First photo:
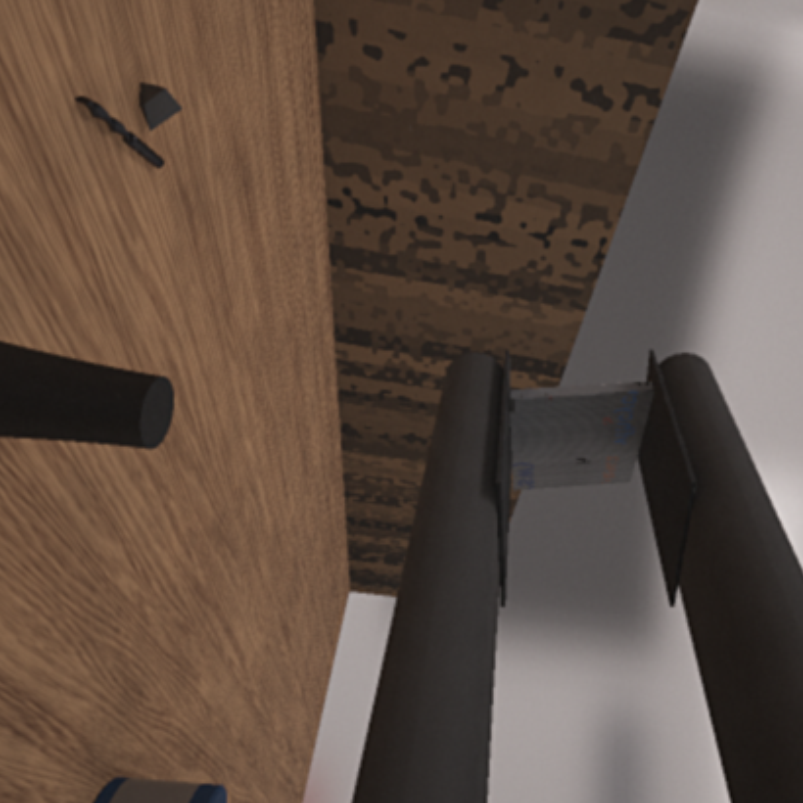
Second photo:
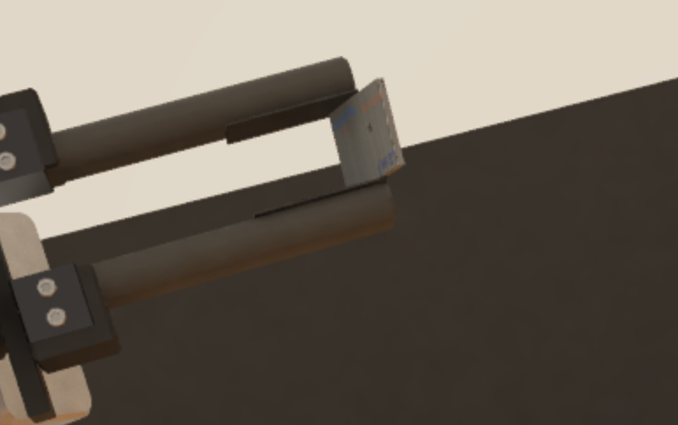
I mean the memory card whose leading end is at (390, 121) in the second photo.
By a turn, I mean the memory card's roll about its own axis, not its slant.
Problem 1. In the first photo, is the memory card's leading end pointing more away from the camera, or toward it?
away

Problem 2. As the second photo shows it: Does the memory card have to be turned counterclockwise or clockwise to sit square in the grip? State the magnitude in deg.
5 degrees counterclockwise

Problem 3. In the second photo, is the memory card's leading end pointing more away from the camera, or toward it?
toward

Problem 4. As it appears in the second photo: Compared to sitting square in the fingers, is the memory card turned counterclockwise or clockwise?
clockwise

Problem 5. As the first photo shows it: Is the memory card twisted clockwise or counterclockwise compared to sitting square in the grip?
counterclockwise
